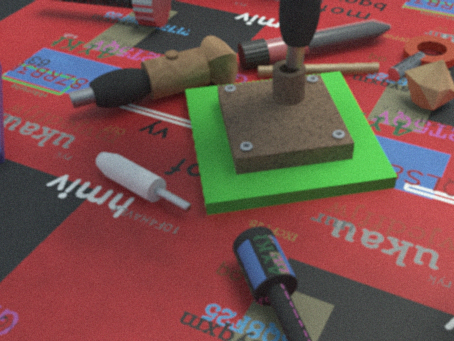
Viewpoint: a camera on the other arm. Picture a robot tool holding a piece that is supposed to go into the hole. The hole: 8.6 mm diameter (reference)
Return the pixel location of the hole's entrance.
[289, 68]
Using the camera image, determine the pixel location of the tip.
[294, 64]
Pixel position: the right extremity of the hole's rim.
[298, 68]
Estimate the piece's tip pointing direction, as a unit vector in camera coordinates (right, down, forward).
[-0.06, 0.71, 0.70]
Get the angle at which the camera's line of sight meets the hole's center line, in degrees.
60°
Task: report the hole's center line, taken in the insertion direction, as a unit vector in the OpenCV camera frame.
[0.01, 0.69, 0.72]
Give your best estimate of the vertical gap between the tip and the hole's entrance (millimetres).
2 mm
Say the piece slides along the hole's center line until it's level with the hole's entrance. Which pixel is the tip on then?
[294, 68]
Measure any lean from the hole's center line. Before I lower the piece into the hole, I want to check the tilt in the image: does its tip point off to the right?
No
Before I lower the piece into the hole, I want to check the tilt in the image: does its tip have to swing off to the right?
Yes
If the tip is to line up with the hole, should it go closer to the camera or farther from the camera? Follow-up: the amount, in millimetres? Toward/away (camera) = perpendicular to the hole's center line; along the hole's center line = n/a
0 mm
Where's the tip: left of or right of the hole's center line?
Right
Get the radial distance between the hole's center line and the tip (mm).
2 mm
